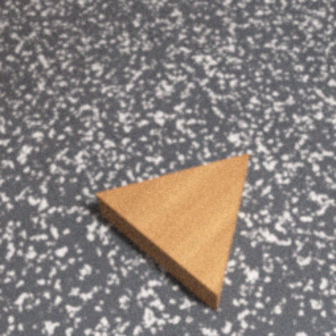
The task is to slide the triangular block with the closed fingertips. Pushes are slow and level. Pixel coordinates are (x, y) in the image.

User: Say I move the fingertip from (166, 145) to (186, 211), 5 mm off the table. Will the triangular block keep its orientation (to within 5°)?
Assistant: Yes
